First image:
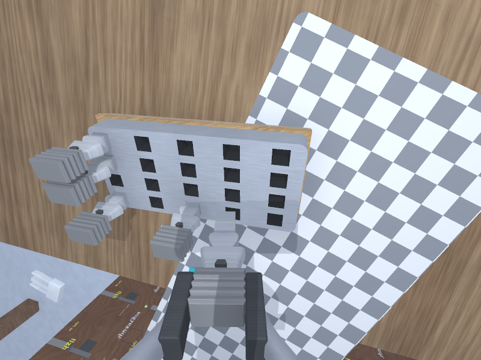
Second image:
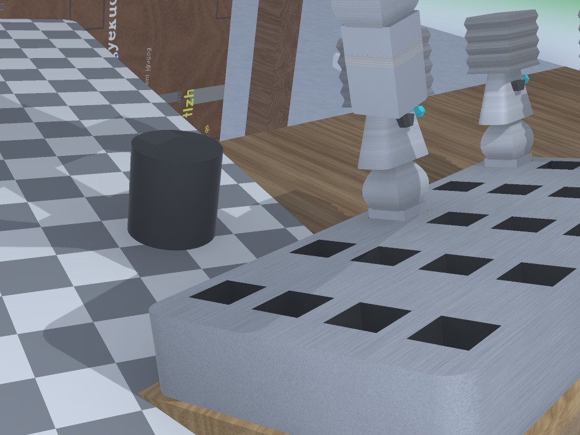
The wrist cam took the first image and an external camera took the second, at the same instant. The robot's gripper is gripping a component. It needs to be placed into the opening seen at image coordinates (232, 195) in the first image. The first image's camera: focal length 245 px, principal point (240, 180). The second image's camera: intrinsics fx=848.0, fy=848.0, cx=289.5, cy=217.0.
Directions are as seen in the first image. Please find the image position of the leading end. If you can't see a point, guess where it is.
(226, 218)
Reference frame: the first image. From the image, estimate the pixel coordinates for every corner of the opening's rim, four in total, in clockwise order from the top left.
(224, 188), (240, 190), (240, 202), (225, 200)
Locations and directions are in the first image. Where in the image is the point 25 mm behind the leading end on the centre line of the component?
(224, 241)
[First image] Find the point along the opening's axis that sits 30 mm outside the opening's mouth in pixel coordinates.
(223, 217)
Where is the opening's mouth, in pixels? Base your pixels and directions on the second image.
(385, 255)
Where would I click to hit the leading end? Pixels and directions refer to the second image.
(390, 106)
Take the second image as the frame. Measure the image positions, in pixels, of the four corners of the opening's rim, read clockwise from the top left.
(349, 260), (378, 246), (421, 251), (393, 266)
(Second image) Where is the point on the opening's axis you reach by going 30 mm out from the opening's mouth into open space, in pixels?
(376, 143)
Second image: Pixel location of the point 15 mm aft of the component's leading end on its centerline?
(383, 46)
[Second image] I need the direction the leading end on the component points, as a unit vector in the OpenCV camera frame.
[0.16, 0.88, 0.45]
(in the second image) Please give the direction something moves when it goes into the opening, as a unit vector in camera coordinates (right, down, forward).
[0.11, 0.97, 0.24]
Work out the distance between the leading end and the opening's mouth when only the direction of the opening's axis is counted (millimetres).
40.3 mm
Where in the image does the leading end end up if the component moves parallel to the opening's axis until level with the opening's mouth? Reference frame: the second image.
(402, 266)
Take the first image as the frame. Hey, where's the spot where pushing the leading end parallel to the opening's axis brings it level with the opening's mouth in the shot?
(238, 187)
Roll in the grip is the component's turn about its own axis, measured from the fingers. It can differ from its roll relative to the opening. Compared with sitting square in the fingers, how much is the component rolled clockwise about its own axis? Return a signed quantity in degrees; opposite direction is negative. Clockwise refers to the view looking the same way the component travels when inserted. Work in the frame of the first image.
0.0
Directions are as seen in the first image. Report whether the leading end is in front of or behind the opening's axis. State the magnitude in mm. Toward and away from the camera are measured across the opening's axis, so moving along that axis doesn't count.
in front, 10.5 mm
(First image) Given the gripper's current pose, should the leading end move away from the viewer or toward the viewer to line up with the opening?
away
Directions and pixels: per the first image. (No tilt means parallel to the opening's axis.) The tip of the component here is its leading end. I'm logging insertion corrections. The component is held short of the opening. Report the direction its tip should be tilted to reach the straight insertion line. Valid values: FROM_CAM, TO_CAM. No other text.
TO_CAM
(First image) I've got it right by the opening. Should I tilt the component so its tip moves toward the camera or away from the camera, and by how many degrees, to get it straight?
Tip toward the camera, 9.7°
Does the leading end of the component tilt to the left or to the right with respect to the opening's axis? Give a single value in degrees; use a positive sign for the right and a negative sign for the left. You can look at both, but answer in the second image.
2.0
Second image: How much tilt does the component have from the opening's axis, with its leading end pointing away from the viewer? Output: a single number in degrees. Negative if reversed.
13.4
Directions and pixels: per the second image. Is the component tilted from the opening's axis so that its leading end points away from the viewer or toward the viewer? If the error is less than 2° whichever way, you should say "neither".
away
